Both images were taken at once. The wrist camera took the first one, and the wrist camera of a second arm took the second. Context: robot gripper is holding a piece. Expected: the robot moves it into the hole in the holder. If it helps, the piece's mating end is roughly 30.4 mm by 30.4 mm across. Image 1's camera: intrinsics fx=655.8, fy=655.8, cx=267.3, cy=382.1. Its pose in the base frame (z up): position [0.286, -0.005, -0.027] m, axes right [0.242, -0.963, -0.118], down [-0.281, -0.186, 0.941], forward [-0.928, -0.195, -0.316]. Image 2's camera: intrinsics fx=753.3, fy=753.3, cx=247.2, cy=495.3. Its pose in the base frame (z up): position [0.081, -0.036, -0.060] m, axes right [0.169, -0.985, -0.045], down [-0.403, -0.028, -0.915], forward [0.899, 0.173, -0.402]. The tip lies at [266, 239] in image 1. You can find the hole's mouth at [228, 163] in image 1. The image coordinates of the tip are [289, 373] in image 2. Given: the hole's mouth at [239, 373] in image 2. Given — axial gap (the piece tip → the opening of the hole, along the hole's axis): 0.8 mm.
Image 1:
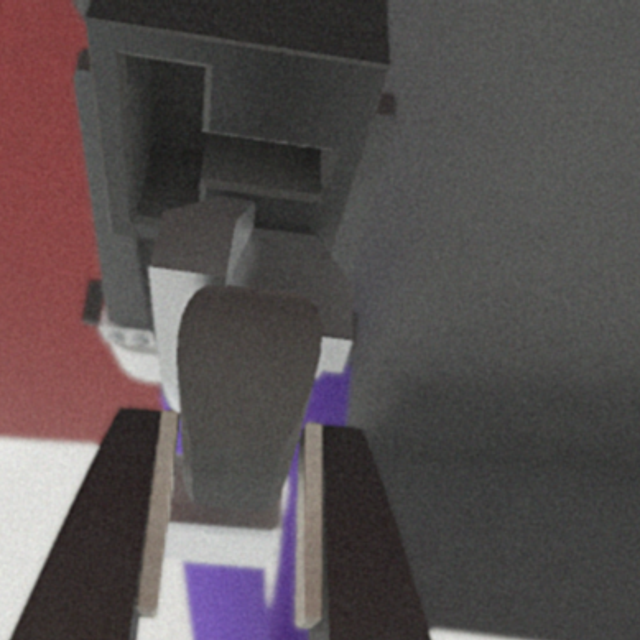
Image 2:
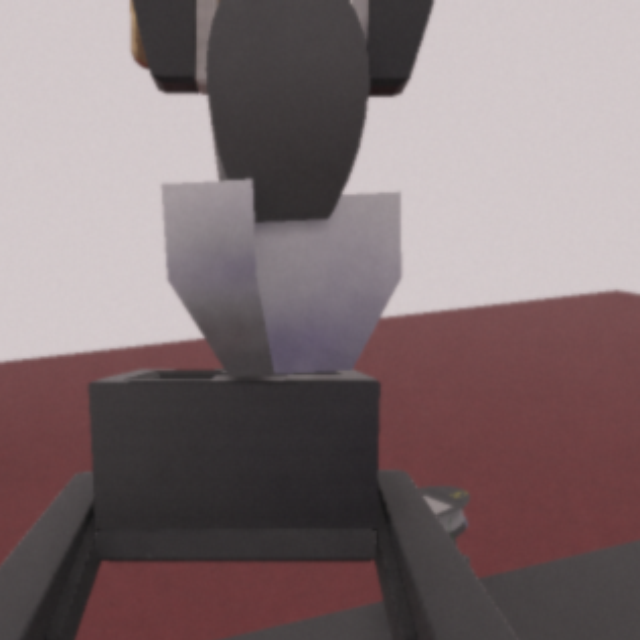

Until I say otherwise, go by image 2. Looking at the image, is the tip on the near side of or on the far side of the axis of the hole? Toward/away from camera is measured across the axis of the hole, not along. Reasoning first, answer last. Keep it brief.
Image 2: tip at [289, 373], hole at [239, 373]
Image 1: tip at [266, 239], hole at [228, 163]
Let g be the gap along the axis, d the offset away from image 2's camera, and s the offset to the right in image 2
s ≈ 7.6 mm
In image 2 it looks 0.0 mm out along the axis: 1.0 g + 0.05 d = 0.0
In image 1 it looks 11.6 mm out along the axis: 0.67 g - 0.74 d - 0.04 s = 11.6
Solving: g = 0.8 mm, d = -15.4 mm
Answer: near side

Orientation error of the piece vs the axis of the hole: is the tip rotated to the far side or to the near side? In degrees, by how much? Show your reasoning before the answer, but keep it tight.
If it were straight, the piece would be seen about 87° from end-on
It's seen about 89° from end-on
Its tail end leans 89 - 87 = 2° to the far side, so its tip points to the near side
Answer: 2 degrees to the near side

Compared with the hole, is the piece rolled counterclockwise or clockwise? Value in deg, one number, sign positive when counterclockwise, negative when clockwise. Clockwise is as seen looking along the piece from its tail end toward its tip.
2

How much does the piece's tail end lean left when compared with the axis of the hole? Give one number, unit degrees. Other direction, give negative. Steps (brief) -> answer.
Tip at [289, 373]
30 mm back along its center line: [281, 149]
If it were straight, that would be at [290, 147]
The difference has a component of 8.8 px left
At about 7.41 px/mm, that's 8.8 / 7.41 = 1.2 mm
Its tail end leans asin(1.2 / 30) = 2° that way, so its tip points right
Answer: 2
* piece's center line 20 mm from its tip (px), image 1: [253, 330]
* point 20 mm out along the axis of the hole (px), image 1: [215, 262]
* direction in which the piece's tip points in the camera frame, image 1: [0.10, -0.84, 0.53]
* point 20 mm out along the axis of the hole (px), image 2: [238, 245]
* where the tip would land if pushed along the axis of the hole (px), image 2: [289, 378]
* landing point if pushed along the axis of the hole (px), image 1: [266, 236]
